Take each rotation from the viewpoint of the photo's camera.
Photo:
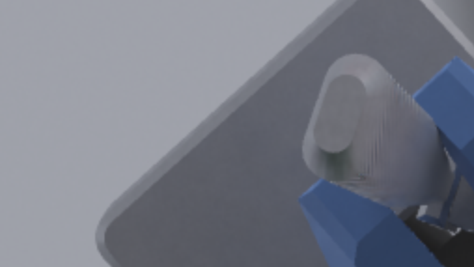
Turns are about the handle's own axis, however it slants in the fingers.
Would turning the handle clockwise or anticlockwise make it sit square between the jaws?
clockwise
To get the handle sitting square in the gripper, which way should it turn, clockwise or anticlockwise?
clockwise
